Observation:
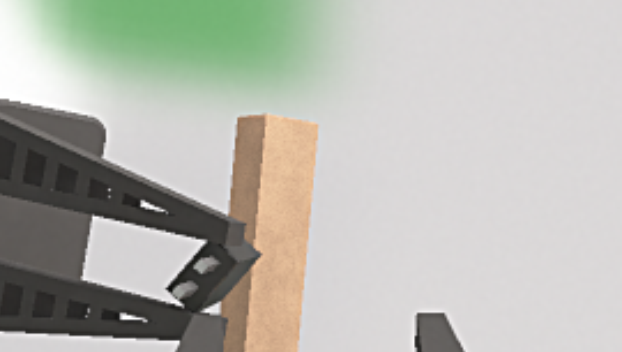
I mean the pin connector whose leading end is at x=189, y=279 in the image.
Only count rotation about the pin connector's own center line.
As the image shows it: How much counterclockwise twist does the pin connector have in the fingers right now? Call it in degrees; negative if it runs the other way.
-30

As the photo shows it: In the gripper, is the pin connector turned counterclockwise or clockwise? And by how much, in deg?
30 degrees clockwise
